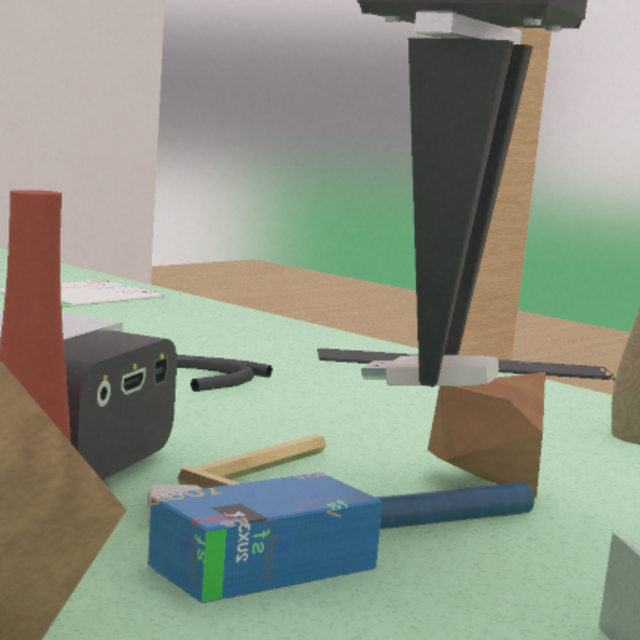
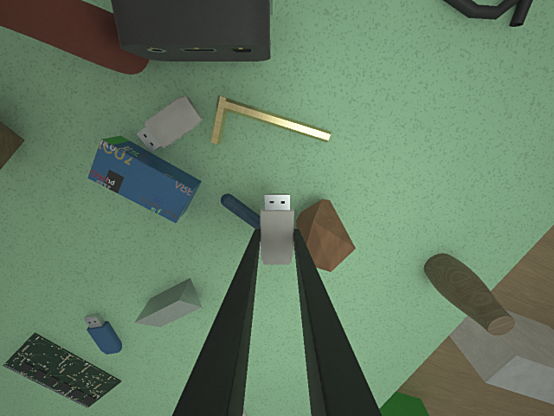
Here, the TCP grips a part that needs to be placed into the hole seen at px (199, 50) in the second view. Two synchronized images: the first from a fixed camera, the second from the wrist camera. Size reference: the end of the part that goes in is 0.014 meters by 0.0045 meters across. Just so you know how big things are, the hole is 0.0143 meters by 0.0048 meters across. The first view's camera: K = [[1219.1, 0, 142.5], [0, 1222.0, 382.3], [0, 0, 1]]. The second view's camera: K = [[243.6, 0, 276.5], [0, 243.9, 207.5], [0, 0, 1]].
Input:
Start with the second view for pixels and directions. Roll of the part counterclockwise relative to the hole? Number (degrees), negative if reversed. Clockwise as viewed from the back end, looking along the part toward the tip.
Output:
0
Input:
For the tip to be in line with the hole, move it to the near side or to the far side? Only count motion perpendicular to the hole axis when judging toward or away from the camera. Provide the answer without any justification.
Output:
Far side
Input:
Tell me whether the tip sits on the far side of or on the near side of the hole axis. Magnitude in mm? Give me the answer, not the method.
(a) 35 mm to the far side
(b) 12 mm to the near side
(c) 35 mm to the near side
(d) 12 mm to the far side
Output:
b
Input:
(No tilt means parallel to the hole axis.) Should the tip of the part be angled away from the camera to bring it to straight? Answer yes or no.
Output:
no
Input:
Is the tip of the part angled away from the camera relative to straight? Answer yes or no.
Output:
yes
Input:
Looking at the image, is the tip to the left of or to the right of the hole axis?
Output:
Right
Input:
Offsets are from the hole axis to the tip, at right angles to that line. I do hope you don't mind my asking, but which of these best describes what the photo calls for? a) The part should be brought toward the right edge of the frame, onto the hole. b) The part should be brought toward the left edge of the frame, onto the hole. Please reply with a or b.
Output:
b
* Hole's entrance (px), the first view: (133,381)
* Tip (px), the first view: (367,370)
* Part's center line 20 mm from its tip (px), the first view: (426,370)
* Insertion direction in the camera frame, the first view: [-0.88, -0.15, 0.44]
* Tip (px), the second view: (277,193)
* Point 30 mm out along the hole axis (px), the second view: (206,117)
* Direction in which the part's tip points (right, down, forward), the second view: [0.01, -0.97, -0.23]
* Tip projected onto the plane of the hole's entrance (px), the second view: (277,46)
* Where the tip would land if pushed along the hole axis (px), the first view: (182,342)
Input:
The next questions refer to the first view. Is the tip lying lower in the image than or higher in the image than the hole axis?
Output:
Higher
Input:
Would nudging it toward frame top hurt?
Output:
Yes
